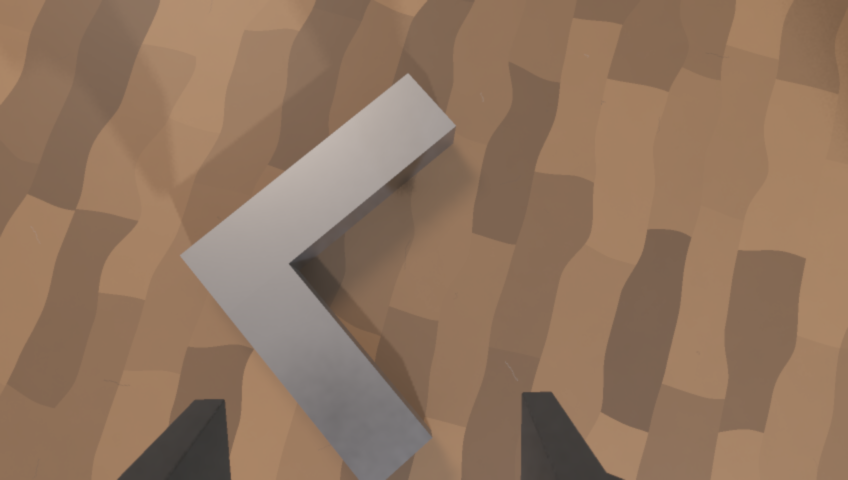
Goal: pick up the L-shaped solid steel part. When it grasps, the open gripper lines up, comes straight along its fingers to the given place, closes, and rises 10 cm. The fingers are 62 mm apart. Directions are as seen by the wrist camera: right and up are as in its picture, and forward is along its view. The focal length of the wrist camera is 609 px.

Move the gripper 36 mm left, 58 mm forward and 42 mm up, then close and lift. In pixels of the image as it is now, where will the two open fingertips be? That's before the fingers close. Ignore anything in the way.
[172, 246] and [374, 242]

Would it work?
Yes.

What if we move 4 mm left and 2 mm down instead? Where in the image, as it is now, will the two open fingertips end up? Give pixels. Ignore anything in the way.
[211, 454] and [504, 447]

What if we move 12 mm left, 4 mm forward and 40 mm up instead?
[178, 259] and [463, 253]
